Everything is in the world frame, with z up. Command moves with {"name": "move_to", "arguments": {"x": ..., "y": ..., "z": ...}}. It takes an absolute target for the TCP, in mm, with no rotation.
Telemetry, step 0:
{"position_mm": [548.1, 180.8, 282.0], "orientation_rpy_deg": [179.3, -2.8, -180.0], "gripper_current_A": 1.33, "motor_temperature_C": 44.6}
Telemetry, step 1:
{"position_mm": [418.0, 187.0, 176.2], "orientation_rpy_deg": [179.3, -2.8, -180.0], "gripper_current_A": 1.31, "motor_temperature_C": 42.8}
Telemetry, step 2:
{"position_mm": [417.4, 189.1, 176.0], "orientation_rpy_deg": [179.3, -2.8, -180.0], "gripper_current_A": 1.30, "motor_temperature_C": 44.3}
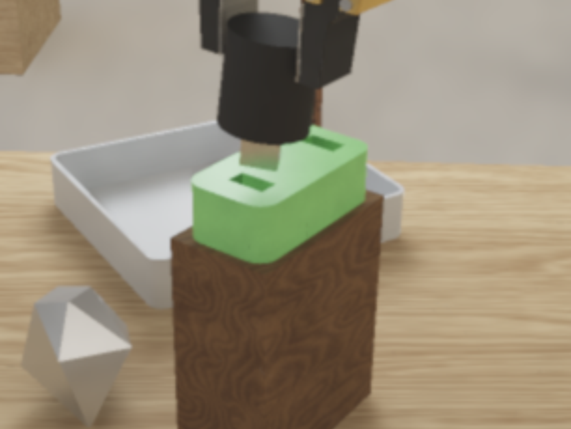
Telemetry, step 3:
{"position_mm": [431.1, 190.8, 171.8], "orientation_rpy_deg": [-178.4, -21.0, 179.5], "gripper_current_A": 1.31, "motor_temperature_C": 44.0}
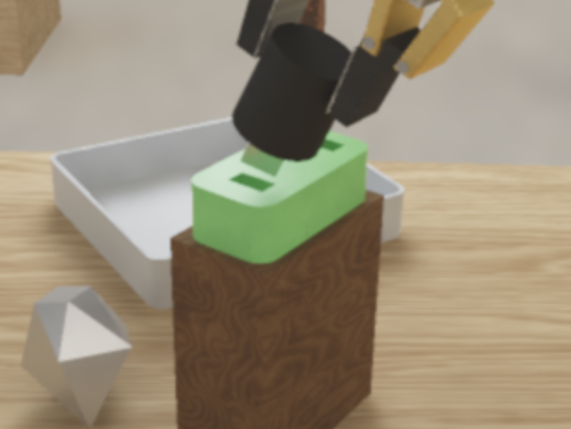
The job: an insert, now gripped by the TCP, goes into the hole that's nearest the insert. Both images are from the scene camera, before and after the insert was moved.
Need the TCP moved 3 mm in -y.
{"name": "move_to", "arguments": {"x": 431.1, "y": 187.8, "z": 171.8}}

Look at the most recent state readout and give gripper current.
1.31 A
